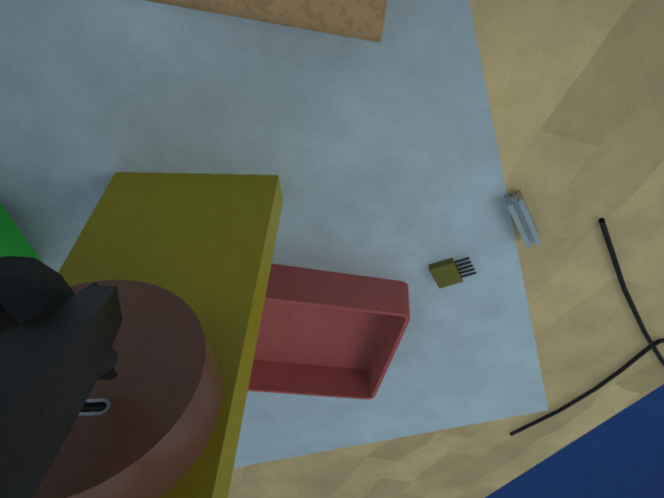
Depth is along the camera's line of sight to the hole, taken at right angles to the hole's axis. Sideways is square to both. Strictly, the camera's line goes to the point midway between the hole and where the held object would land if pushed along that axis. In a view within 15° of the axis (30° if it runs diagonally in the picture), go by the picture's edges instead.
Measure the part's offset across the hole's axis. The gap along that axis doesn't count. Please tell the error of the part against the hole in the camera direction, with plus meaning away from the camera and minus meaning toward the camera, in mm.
+2 mm
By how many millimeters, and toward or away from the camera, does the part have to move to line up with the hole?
2 mm toward the camera.
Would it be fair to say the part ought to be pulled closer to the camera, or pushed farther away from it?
pulled
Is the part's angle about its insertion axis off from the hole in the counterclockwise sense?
No.
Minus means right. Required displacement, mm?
6 mm
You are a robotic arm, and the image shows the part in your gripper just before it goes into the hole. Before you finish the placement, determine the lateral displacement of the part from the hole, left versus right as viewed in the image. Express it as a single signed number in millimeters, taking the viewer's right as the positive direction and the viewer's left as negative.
+6 mm
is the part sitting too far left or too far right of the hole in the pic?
too far right
